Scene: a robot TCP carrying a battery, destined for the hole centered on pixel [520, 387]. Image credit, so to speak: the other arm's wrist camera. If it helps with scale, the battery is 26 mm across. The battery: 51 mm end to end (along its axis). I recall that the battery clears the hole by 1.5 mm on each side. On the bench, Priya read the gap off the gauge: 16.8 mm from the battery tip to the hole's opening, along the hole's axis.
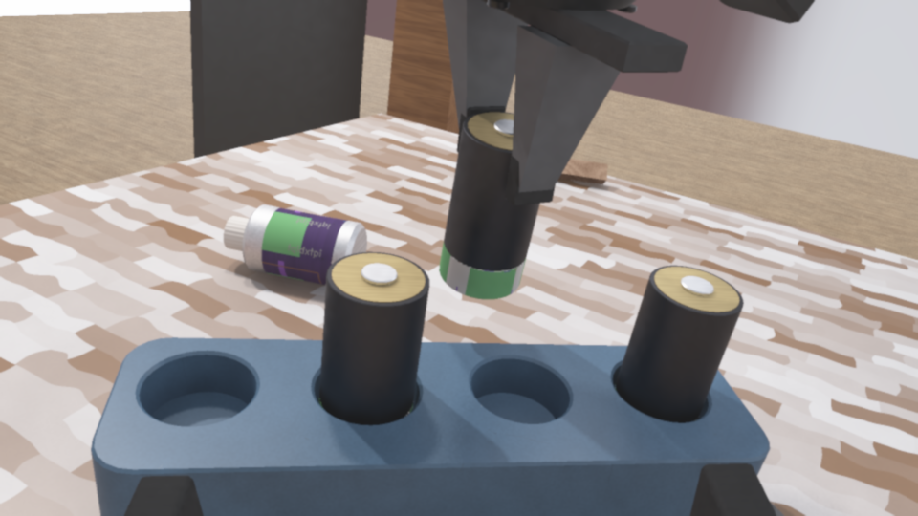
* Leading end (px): [479, 274]
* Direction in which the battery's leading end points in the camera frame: [-0.15, 0.80, 0.58]
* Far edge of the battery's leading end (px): [485, 252]

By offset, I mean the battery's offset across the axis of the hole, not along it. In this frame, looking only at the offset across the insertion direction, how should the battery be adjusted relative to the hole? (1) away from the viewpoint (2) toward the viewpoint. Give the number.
2

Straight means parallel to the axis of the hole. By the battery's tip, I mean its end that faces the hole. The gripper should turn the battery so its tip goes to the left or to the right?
So the tip goes to the right.

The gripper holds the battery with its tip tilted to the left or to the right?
The tip is tilted to the left.

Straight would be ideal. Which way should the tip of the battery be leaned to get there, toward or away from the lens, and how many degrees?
Toward the lens, 6°

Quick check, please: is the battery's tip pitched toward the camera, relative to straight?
No
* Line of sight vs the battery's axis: 54°
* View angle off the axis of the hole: 52°
